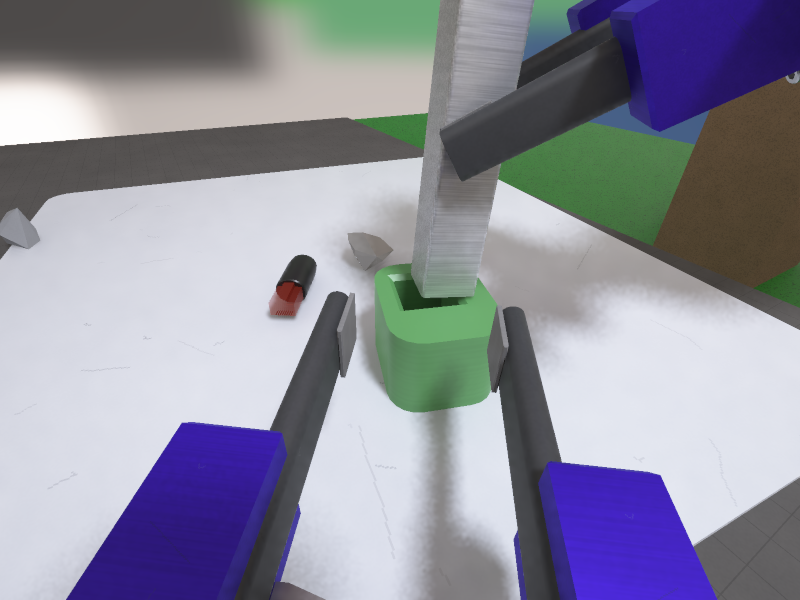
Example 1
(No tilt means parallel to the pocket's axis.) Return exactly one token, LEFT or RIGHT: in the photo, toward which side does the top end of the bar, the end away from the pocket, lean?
RIGHT
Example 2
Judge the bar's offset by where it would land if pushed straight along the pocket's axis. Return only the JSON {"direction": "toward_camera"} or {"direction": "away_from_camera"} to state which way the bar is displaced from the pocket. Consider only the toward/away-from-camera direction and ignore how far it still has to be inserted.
{"direction": "away_from_camera"}
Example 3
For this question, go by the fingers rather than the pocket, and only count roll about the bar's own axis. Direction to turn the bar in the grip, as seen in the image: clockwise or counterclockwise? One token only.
clockwise
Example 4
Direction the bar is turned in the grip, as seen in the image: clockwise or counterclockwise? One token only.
counterclockwise
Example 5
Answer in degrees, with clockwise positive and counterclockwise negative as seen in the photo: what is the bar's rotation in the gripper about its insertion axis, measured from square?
-17°
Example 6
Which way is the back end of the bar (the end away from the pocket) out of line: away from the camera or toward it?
Away from the camera
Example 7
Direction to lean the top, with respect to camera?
Toward the camera.
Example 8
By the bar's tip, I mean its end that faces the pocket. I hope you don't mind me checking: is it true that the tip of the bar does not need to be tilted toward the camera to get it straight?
Yes
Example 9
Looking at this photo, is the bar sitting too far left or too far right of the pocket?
It's sitting too far right.
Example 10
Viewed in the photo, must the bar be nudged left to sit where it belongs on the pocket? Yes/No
Yes
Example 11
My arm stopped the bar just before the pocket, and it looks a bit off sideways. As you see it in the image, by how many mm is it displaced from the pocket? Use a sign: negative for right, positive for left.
-5.8 mm
